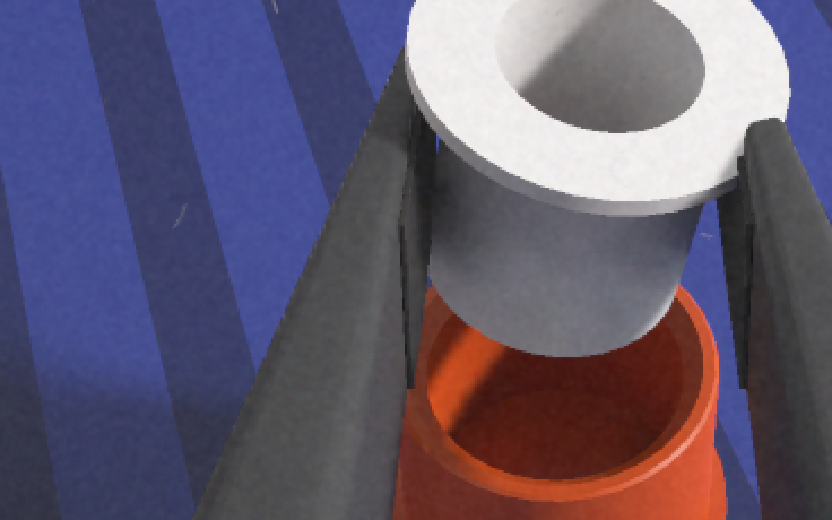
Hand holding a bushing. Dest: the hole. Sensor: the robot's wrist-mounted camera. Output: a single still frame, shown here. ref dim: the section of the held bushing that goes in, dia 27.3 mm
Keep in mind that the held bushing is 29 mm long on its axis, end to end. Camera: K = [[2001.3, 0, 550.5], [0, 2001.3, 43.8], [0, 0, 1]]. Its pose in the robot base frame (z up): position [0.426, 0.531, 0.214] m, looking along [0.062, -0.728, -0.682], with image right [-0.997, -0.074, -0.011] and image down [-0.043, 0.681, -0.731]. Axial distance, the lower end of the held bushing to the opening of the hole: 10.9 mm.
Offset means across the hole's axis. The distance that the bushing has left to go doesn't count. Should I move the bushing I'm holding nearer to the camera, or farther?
I should move it nearer.
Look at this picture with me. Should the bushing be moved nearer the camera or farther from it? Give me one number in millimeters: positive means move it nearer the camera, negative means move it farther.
+5.7 mm
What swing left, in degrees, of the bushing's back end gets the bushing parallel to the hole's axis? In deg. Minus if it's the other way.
9.7
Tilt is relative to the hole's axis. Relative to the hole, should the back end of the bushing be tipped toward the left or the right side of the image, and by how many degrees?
Toward the left side, 9.7 degrees
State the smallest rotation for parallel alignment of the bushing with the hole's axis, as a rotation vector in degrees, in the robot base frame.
[0, 10, 0]
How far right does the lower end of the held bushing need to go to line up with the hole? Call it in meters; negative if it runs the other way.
0.0001
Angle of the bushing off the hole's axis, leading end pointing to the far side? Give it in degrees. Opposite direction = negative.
0.8
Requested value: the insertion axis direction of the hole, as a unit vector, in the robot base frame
[0.00, 0.00, -1.00]
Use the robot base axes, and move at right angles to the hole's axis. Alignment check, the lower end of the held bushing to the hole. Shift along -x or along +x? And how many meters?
0.0006 m -x
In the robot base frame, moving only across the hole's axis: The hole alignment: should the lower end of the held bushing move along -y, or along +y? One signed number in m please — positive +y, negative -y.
0.0057
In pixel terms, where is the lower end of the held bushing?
(551, 251)
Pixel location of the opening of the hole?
(554, 360)
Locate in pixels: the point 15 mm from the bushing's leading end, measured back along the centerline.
(575, 155)
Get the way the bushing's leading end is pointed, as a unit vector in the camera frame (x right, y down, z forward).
[-0.16, 0.71, 0.68]
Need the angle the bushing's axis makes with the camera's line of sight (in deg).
41.2
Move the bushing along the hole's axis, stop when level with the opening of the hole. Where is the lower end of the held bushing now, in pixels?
(552, 318)
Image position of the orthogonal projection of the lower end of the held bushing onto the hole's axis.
(553, 294)
